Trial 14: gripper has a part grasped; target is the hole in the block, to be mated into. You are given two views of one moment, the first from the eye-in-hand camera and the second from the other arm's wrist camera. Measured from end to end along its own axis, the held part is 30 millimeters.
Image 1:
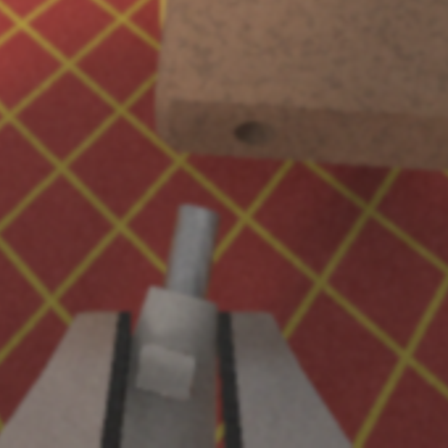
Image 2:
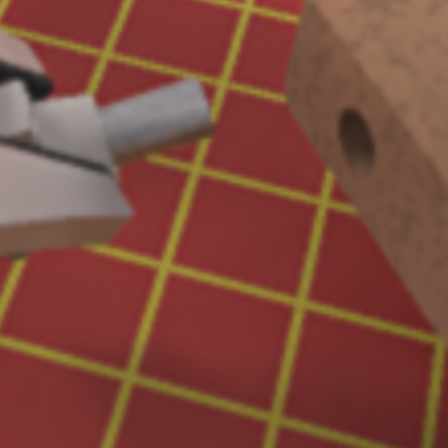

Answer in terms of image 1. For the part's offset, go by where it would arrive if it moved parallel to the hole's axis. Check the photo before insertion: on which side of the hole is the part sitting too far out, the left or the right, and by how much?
The left, 7.8 mm
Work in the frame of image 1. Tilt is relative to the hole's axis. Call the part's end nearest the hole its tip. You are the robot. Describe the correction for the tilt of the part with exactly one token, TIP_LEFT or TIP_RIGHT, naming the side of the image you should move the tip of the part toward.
TIP_LEFT
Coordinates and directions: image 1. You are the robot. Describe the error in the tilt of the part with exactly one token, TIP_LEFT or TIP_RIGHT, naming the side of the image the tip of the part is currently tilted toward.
TIP_RIGHT
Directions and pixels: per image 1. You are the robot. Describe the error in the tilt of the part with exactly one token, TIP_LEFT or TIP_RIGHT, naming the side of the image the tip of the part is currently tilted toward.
TIP_RIGHT
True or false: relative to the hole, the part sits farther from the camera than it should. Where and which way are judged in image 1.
False
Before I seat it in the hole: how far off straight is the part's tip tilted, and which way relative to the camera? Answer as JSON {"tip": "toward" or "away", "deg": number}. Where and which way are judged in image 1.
{"tip": "toward", "deg": 18.1}
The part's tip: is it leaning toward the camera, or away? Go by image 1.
toward
